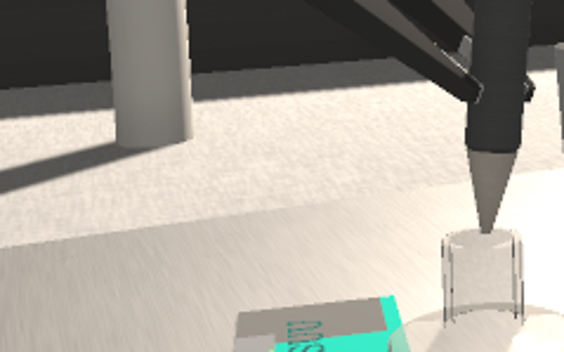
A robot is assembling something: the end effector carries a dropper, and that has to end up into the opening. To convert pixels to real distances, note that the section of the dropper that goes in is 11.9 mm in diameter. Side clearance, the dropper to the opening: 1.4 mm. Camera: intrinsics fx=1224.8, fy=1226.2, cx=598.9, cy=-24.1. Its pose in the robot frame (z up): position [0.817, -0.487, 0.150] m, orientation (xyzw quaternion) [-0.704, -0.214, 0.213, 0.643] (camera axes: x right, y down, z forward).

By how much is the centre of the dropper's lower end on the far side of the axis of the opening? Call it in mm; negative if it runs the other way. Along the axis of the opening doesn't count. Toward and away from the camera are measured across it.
0.1
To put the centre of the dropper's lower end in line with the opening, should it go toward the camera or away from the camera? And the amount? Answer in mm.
toward, 0.1 mm
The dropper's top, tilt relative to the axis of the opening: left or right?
right
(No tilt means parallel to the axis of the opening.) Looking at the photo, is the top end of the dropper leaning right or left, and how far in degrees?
Right, 6.3°
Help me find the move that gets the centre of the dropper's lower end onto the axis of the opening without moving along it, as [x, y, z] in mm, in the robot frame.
[-0.7, -0.8, 0.0]
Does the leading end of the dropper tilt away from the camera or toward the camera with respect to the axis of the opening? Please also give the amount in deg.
toward, 5.6°
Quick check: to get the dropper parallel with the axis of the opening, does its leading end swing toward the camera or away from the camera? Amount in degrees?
away, 5.6°
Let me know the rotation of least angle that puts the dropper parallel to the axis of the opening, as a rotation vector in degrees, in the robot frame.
[8, -1, 0]
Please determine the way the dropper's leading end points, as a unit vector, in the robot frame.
[-0.02, -0.14, -0.99]
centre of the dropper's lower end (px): [485, 233]
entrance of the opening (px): [481, 237]
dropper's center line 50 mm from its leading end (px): [502, 13]
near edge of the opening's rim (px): [481, 247]
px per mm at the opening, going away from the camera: 1.3
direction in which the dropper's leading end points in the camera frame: [-0.07, 1.00, -0.03]
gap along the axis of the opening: 0.9 mm
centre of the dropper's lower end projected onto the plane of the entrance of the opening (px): [486, 237]
